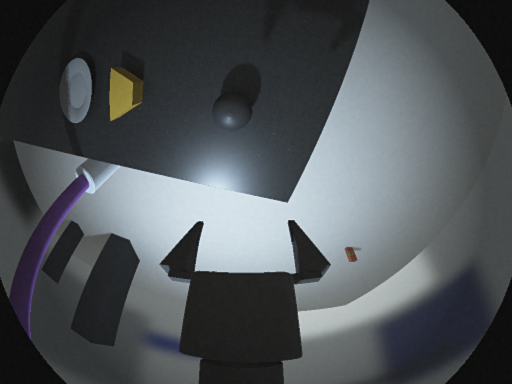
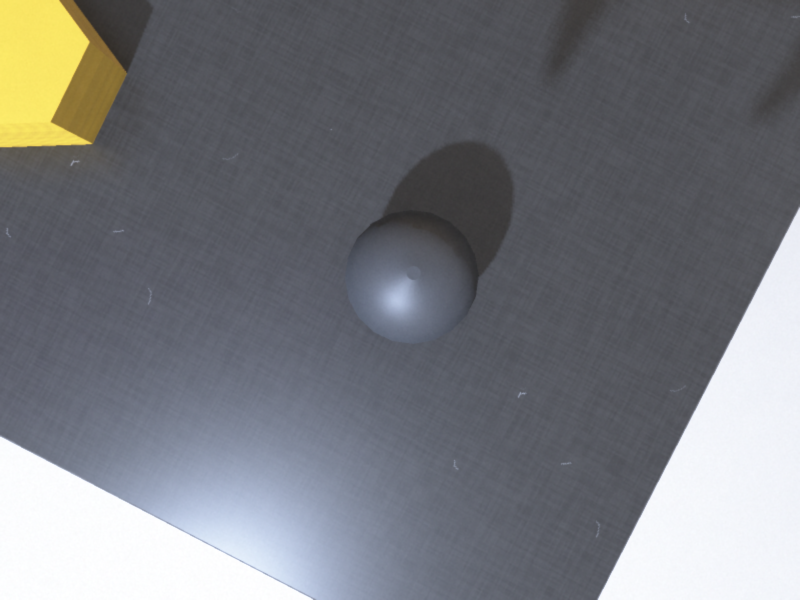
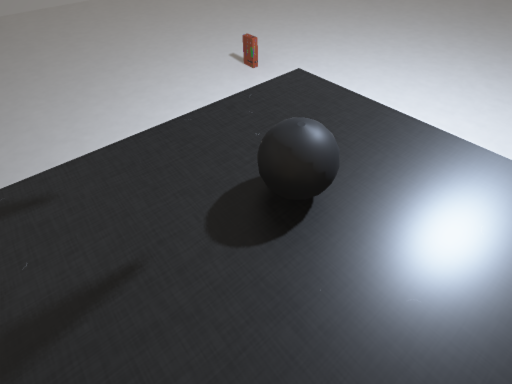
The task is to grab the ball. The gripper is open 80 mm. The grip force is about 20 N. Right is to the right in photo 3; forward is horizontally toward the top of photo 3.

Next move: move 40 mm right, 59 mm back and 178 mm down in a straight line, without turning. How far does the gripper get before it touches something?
About 180 mm
